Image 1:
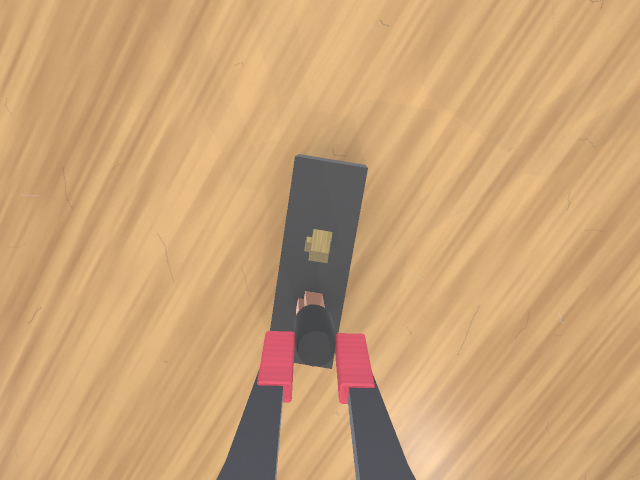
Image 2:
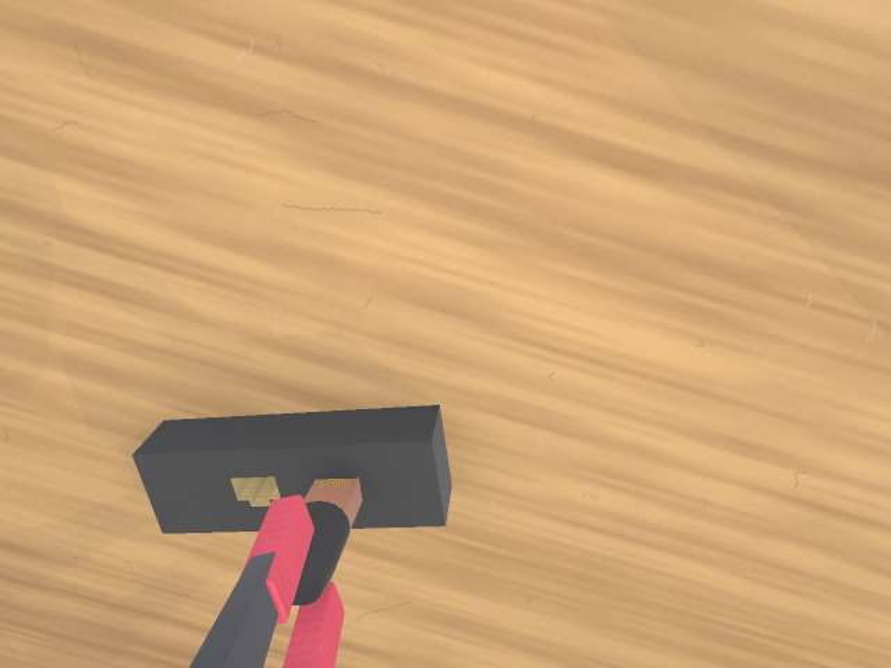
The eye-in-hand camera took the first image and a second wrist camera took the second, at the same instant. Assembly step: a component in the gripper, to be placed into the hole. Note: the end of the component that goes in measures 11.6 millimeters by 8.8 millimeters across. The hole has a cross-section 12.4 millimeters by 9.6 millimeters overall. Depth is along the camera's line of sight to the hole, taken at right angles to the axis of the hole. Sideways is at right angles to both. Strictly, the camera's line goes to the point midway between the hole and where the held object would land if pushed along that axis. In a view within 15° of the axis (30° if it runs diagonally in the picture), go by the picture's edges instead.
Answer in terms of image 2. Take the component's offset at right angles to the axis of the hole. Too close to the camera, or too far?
Too close.
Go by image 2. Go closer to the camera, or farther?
Farther.
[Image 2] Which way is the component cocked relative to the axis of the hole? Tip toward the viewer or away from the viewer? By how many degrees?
5° away
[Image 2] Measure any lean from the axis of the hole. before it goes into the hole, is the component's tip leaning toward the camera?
no
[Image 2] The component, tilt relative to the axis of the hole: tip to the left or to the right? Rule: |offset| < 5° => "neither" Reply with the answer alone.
neither
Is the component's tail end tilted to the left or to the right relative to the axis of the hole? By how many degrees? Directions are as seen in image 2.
3° left
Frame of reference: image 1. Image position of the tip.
(311, 306)
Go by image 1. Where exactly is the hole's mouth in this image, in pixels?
(320, 246)
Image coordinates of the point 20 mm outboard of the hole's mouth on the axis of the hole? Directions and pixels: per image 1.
(318, 260)
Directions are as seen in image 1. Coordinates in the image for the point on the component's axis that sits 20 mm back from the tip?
(313, 327)
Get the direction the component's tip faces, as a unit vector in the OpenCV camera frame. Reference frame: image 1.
[-0.07, -0.25, 0.97]
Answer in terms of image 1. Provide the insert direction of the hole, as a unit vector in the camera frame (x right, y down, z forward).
[0.04, -0.22, 0.97]
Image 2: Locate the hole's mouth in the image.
(255, 488)
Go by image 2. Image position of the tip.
(339, 489)
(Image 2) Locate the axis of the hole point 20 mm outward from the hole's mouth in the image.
(225, 541)
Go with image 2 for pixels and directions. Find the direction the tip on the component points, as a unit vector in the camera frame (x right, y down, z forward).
[0.11, -0.32, 0.94]
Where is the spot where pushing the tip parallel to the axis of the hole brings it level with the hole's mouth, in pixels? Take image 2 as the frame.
(341, 485)
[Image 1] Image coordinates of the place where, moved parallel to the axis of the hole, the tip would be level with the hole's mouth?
(311, 304)
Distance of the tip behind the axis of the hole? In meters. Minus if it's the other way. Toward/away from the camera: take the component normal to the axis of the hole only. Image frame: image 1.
+0.0237
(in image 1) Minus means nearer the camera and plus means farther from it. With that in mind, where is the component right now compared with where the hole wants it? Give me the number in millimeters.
+23.7 mm
